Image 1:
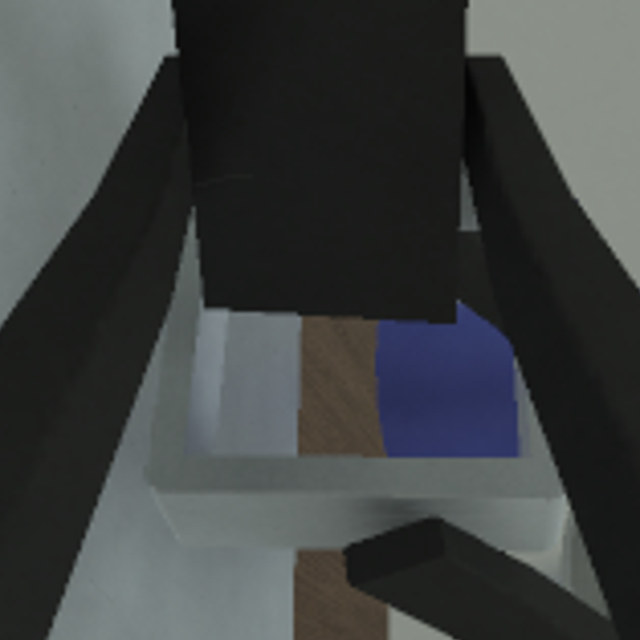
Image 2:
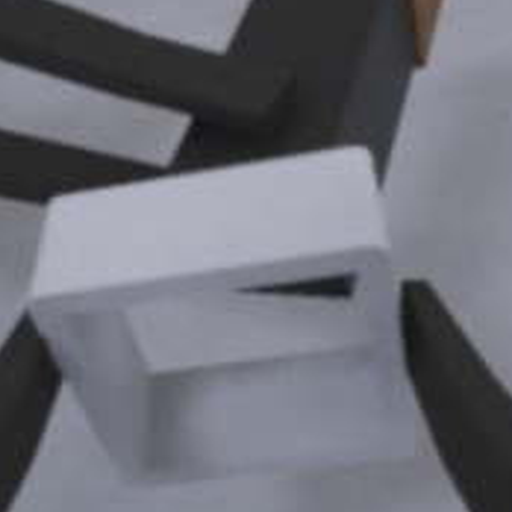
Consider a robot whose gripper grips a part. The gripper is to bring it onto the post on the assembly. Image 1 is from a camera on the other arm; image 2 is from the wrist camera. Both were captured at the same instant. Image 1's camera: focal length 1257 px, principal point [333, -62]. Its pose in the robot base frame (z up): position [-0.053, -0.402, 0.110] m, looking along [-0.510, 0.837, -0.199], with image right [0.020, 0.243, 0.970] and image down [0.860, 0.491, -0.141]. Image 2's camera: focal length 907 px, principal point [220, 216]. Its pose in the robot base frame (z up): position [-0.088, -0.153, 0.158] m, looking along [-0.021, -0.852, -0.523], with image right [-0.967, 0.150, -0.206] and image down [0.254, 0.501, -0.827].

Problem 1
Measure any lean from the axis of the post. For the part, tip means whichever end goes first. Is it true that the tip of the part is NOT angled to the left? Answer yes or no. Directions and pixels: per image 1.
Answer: no
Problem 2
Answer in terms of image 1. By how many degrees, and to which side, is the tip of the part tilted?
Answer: 2.9° to the left
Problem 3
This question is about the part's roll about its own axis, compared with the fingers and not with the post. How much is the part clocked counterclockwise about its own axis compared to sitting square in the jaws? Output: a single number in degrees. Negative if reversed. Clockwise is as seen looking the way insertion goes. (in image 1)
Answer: 11.5
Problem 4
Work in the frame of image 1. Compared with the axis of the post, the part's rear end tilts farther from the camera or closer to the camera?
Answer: Farther
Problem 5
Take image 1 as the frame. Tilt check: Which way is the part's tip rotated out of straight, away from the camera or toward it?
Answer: The tip is rotated 18.0° toward the camera.
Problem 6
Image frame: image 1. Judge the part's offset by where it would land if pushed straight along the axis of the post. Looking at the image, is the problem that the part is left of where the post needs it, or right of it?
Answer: It's right of it.
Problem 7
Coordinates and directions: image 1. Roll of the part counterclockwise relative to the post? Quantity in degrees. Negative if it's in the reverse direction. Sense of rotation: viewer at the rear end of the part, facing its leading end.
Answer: -3.0
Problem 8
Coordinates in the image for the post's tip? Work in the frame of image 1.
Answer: [341, 228]
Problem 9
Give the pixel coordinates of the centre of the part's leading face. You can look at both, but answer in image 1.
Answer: [359, 294]
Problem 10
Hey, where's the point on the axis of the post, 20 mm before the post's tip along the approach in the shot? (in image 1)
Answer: [344, 353]
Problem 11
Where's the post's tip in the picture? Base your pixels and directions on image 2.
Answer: [258, 242]
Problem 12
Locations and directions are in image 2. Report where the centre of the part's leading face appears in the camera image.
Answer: [236, 282]
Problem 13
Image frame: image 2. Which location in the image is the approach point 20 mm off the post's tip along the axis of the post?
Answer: [219, 344]
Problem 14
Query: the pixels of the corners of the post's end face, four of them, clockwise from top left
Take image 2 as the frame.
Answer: [159, 181], [320, 184], [351, 299], [206, 290]
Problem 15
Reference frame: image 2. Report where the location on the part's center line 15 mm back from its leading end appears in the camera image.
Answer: [237, 363]
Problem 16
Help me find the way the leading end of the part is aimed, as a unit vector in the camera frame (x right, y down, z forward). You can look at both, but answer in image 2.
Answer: [0.00, -0.68, 0.74]
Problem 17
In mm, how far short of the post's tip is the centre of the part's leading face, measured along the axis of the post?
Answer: 10.0 mm
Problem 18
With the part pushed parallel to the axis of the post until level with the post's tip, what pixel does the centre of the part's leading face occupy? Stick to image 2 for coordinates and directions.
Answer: [255, 233]
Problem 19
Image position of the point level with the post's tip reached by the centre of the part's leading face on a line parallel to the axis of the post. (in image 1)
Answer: [358, 229]
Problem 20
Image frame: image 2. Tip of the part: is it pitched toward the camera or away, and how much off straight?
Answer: Away, 9.7°
